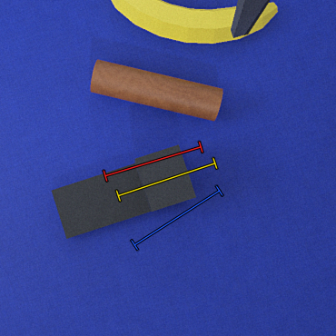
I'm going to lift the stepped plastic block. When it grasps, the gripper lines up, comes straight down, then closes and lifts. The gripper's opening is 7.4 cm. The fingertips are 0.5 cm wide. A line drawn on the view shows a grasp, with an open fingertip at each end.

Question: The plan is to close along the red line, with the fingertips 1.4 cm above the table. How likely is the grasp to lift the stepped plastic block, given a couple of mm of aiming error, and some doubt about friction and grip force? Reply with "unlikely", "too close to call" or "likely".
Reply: likely
